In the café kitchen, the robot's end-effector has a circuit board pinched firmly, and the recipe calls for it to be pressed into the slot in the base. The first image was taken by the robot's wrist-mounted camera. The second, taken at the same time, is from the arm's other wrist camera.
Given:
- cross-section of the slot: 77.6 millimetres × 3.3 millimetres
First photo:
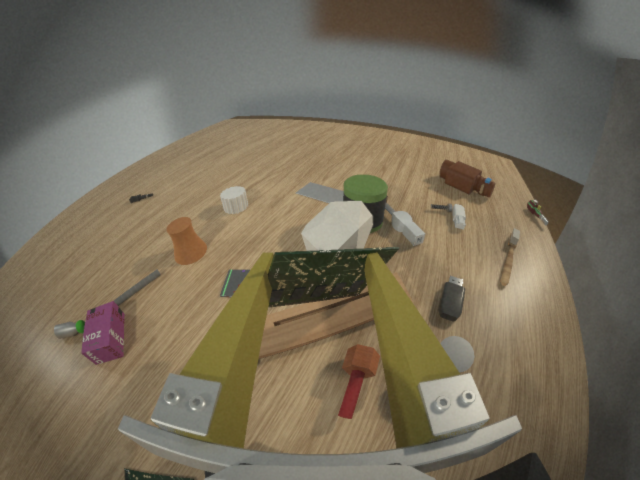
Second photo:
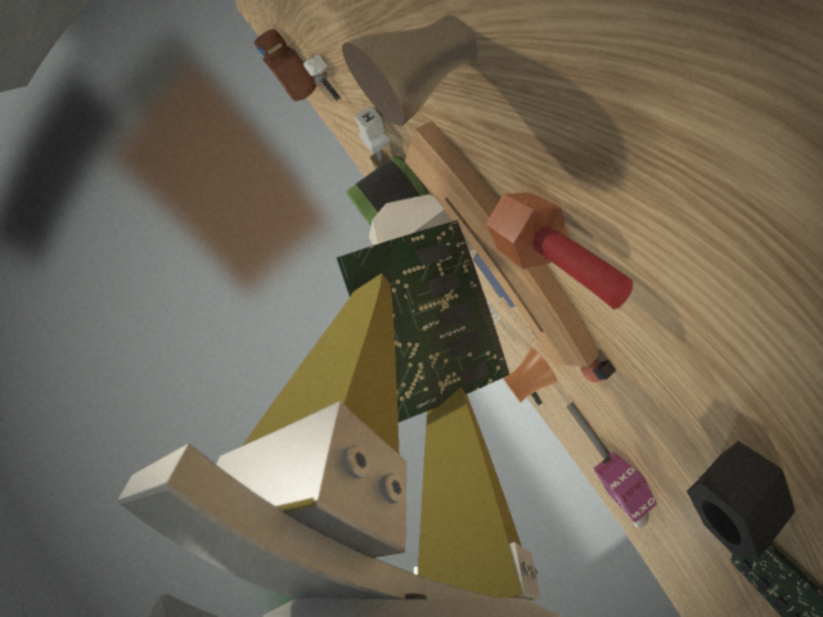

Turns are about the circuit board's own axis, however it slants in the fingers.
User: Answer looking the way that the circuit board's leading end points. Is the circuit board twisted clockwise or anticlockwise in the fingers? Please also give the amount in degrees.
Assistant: 18.7° anticlockwise
